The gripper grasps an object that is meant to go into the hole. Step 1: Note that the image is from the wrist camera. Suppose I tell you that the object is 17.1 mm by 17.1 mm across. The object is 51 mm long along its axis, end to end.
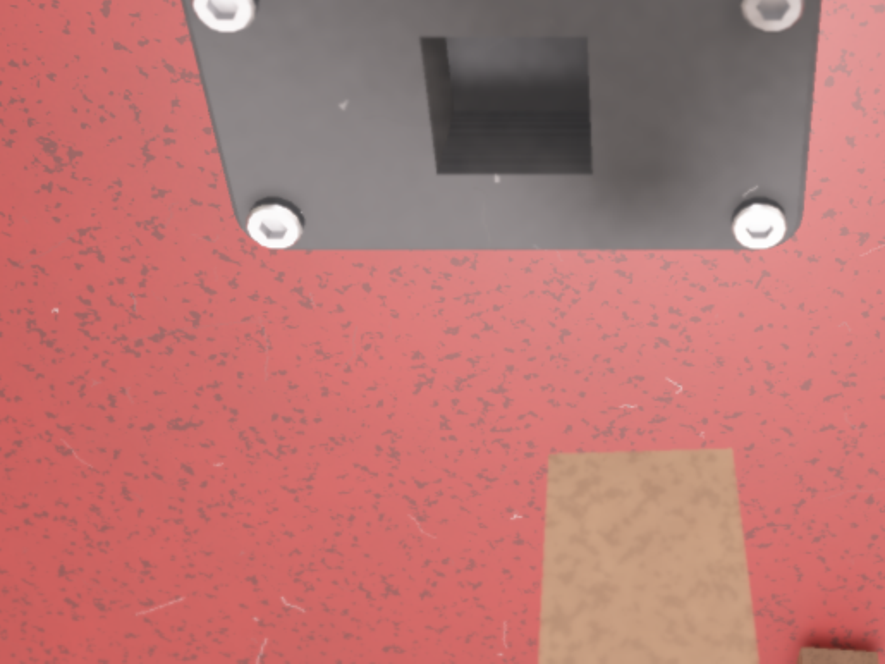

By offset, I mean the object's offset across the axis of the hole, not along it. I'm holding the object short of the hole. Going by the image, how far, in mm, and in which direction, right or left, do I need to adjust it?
17.6 mm, left
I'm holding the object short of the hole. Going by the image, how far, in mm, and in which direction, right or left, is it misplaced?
17.6 mm, right
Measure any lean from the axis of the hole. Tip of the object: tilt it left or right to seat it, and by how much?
Right by 2°
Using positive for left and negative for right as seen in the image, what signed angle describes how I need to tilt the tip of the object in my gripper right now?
-2°
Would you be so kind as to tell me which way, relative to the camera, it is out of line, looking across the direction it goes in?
Away from the camera
